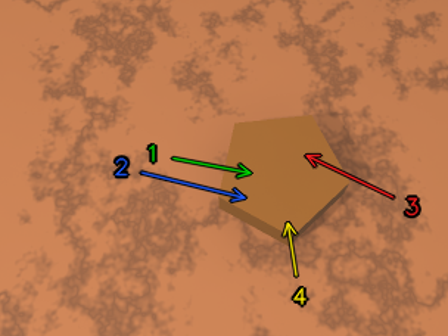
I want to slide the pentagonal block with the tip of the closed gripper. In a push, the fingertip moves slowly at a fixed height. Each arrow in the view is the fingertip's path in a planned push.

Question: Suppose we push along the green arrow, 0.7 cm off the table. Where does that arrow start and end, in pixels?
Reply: From [172, 158] to [250, 173]

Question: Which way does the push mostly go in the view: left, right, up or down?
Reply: right

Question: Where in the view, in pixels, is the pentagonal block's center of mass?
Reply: [279, 175]

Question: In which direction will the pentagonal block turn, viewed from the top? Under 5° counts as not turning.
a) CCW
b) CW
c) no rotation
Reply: c
